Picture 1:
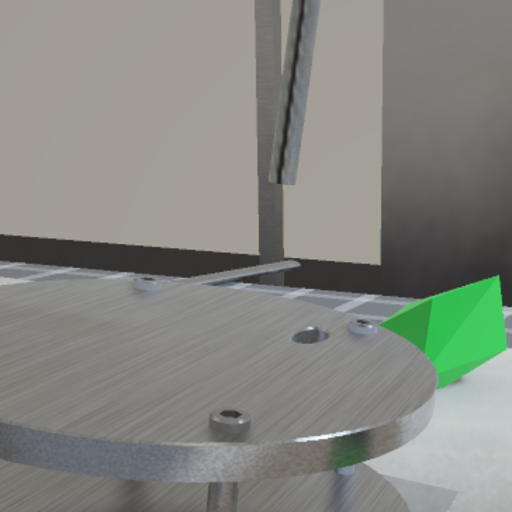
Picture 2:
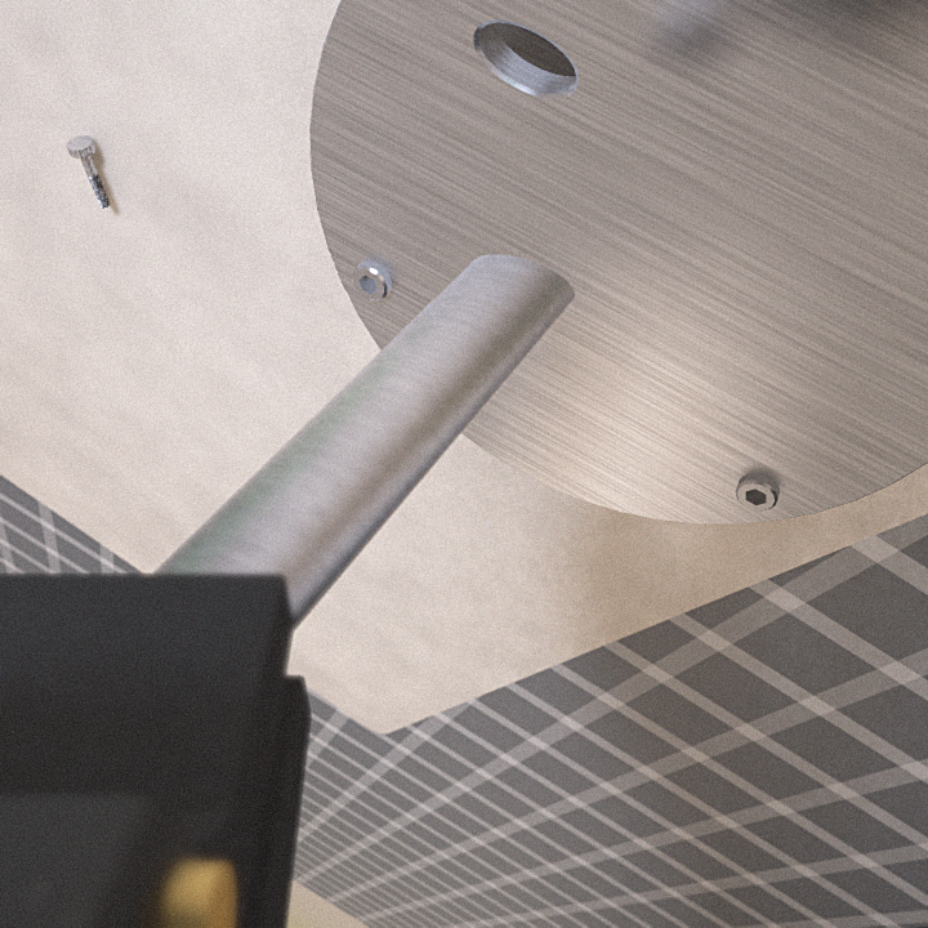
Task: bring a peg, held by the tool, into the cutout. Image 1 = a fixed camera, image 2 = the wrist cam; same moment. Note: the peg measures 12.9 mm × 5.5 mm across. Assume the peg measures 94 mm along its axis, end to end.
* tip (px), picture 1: [281, 182]
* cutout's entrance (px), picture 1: [310, 335]
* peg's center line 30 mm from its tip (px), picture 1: [302, 32]
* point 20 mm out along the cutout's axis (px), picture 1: [320, 249]
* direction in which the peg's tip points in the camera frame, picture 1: [-0.17, 0.97, 0.17]
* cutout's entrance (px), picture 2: [525, 60]
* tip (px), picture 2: [522, 280]
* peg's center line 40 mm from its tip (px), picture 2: [312, 505]
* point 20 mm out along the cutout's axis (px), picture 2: [462, 122]
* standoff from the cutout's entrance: 35.4 mm
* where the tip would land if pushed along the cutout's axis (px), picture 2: [621, 143]
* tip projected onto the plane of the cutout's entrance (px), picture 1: [264, 347]
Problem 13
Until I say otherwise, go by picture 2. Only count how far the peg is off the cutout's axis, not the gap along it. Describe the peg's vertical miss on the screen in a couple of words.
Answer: Too far down
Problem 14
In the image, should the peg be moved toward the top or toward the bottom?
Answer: Top
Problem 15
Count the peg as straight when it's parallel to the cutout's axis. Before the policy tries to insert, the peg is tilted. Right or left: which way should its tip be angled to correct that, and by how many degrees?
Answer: Left, 5 degrees
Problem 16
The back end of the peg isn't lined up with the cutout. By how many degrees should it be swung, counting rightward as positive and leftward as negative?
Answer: +5°
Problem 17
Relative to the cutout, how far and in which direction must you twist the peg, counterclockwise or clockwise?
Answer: Twist it 18° clockwise.
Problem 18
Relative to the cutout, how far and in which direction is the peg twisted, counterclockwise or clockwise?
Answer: It's twisted 18° counterclockwise.
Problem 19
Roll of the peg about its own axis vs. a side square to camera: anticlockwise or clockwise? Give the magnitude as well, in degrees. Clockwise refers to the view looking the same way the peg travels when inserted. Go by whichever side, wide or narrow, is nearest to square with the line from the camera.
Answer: anticlockwise, 34 degrees
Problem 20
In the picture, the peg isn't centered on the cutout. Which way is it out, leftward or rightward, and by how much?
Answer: Rightward, 14.4 mm
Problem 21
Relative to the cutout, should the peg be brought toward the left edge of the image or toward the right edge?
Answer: It should be brought toward the left edge.
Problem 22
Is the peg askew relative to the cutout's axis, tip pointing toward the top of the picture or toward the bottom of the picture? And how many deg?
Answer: down, 1 degree
